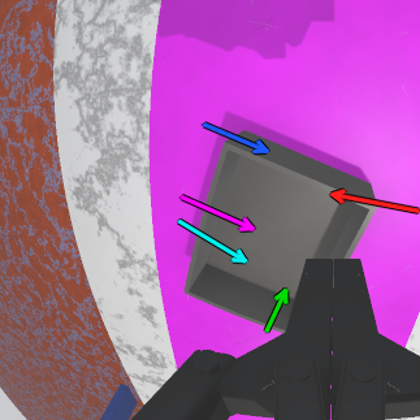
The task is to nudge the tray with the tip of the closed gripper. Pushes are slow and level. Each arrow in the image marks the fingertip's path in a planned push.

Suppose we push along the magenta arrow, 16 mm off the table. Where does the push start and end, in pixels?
From (182, 197) to (252, 228)

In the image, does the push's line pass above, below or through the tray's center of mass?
Through it

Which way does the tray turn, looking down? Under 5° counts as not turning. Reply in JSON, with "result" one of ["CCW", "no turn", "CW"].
{"result": "no turn"}
